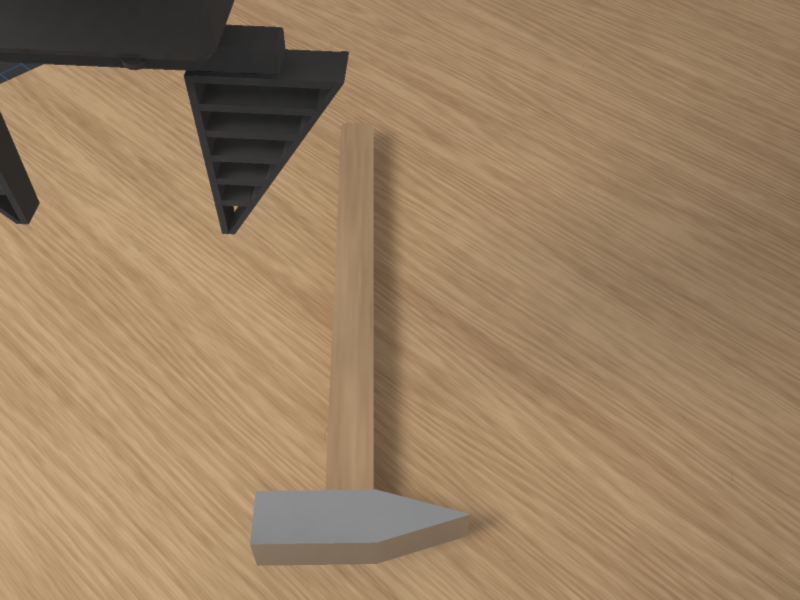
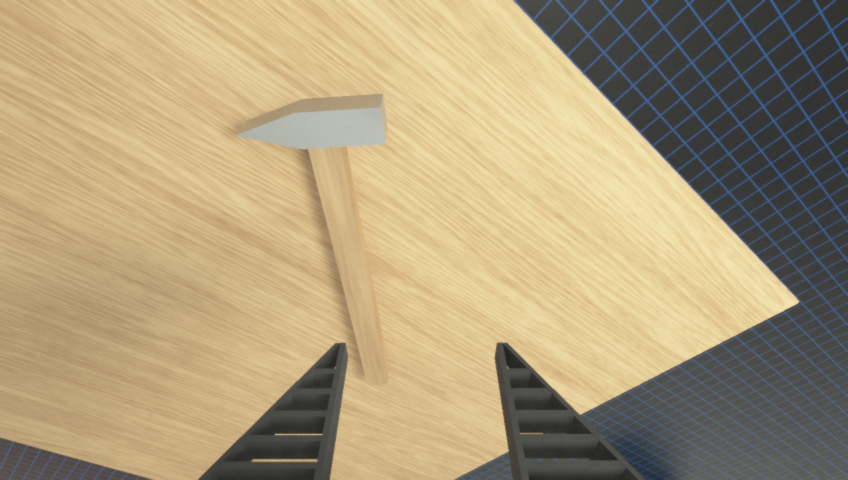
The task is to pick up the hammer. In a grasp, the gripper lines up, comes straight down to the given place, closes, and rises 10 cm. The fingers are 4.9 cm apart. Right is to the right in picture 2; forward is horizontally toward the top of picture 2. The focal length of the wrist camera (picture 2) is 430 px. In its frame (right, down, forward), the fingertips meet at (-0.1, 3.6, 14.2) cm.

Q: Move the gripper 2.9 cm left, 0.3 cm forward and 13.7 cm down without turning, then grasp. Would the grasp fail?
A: Yes
